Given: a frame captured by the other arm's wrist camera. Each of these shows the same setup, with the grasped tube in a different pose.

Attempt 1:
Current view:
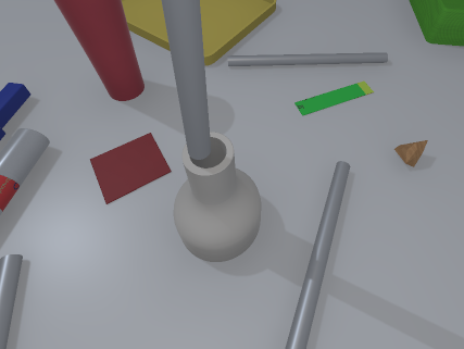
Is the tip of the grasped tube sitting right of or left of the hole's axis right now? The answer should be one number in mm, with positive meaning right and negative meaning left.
-3
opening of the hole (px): [208, 152]

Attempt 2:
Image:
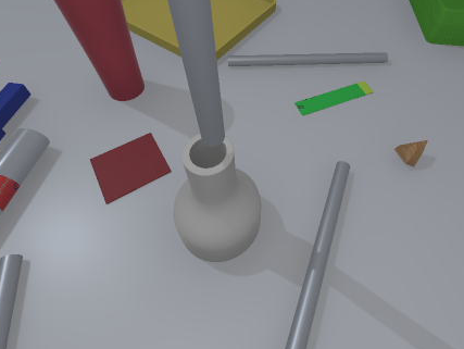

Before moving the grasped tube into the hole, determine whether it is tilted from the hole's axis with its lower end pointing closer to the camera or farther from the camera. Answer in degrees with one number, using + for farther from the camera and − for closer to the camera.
8

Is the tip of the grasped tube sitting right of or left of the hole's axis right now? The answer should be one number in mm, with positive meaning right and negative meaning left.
3
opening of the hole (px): [208, 152]

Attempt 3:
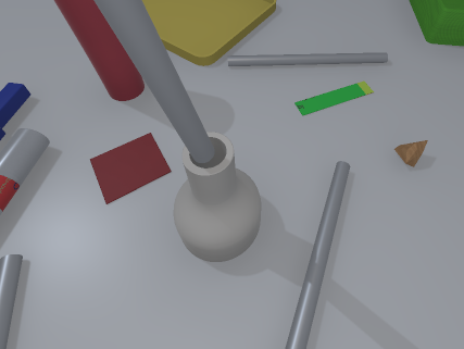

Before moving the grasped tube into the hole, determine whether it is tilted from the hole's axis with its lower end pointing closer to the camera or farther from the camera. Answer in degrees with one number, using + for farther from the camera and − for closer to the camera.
2

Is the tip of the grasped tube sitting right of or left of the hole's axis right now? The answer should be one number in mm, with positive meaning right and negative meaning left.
-2
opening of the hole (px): [208, 152]

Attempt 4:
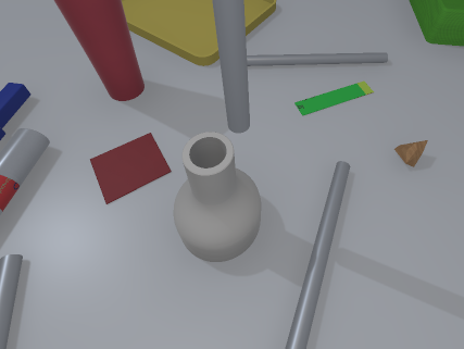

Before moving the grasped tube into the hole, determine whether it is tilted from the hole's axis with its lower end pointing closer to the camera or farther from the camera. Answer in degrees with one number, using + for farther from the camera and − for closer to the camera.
-4

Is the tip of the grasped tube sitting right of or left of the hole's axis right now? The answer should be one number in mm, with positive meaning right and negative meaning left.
15
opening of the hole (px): [208, 152]

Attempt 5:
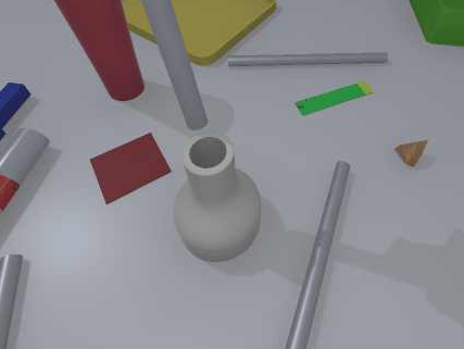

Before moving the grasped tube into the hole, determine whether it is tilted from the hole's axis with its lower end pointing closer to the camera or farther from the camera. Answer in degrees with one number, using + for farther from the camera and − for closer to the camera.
-12

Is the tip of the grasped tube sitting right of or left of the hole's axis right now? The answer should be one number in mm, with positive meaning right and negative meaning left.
-2
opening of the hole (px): [208, 152]

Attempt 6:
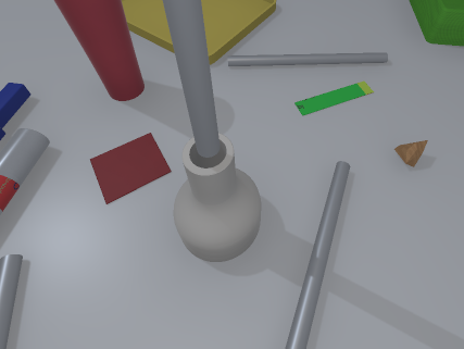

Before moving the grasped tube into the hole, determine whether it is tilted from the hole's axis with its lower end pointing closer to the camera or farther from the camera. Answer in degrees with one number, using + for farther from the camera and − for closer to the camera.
0

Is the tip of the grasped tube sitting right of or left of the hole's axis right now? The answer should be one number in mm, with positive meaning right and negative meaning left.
1
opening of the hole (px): [208, 152]

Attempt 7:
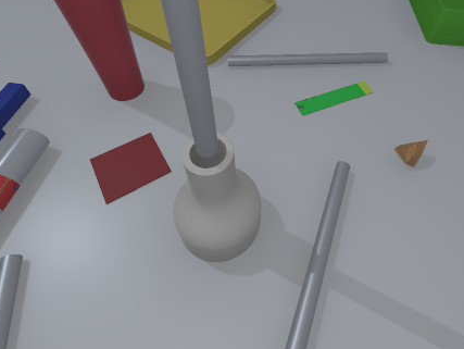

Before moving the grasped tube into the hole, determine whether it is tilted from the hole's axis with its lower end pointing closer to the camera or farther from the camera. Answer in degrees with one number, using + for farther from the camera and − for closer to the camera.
0

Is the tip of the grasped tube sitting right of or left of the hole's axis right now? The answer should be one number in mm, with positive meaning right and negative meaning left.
0
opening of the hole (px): [208, 152]

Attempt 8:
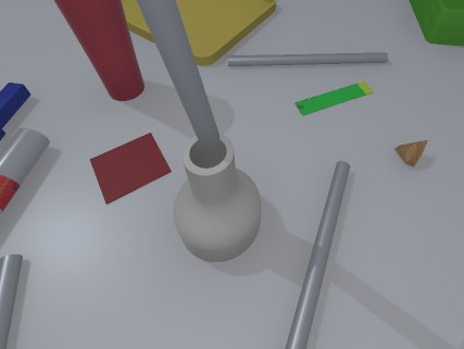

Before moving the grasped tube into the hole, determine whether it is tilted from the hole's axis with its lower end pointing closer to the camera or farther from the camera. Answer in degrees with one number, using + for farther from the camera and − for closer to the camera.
4

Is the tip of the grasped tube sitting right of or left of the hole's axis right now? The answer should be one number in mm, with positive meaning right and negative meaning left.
2
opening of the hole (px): [208, 152]
